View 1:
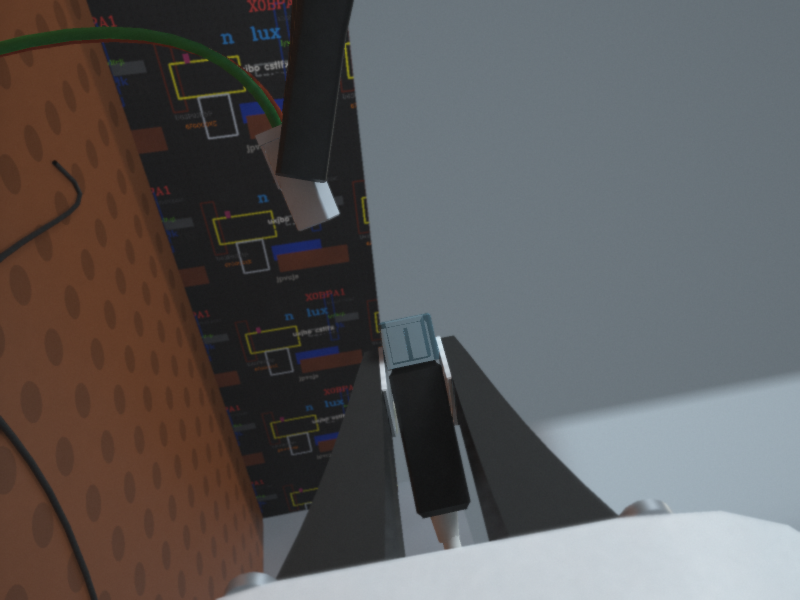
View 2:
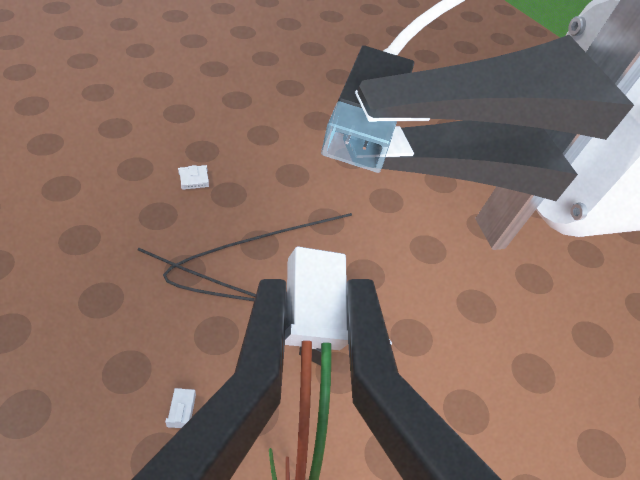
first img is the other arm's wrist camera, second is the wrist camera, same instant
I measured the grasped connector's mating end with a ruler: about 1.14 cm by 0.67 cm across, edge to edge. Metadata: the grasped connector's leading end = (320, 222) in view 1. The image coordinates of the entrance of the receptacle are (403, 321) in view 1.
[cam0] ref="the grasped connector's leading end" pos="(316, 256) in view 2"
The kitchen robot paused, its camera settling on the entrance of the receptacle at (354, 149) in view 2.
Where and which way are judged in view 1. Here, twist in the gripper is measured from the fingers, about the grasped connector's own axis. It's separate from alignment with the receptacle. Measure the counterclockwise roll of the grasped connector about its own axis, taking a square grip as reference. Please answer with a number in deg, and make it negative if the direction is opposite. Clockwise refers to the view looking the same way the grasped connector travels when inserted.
-19

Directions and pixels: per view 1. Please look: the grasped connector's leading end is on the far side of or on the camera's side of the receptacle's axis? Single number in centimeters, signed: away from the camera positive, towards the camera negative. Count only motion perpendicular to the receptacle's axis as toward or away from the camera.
0.1

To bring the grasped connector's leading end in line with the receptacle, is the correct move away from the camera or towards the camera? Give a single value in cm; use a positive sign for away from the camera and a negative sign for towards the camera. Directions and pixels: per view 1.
-0.1

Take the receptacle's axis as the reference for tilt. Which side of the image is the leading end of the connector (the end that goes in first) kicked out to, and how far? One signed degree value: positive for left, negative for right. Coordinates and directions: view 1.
-10°

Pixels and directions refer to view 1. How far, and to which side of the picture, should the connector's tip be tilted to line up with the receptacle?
10° to the left

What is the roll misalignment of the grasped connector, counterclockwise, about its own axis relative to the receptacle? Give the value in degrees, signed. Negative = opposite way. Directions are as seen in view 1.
-12

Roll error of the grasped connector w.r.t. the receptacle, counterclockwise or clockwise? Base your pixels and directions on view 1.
Clockwise

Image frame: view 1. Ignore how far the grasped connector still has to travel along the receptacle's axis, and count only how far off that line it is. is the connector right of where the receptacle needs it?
no

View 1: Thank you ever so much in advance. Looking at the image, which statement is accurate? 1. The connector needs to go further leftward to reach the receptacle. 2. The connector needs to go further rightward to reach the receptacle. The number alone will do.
2

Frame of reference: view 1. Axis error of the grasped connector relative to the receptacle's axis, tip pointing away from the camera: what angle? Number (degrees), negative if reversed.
18

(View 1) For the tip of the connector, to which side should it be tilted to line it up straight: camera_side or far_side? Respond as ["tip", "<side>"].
["tip", "camera_side"]

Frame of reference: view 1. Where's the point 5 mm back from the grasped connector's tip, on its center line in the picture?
(310, 199)

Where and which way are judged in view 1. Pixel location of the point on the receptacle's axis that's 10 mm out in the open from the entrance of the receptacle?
(393, 272)

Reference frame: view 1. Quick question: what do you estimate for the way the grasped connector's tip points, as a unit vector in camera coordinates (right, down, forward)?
[0.36, 0.92, 0.18]

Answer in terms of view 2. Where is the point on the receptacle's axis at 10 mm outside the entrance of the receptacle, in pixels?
(343, 178)

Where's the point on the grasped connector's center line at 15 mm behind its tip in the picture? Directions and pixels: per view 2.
(316, 321)

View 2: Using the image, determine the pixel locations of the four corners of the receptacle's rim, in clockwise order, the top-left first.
(332, 129), (383, 145), (375, 168), (326, 153)

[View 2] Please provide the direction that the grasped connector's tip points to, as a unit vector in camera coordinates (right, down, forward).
[0.00, -0.88, 0.47]

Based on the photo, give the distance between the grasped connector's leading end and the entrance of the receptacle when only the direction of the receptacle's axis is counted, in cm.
2.3 cm

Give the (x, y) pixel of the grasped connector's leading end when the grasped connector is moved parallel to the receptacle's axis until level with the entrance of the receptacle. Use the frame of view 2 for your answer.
(342, 186)

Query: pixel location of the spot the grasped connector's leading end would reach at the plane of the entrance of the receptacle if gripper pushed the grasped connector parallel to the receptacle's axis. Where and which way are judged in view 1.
(341, 334)

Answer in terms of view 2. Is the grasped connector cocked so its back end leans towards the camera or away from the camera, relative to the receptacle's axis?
Away

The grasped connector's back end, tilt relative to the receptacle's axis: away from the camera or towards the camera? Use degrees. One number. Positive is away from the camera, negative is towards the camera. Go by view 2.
10
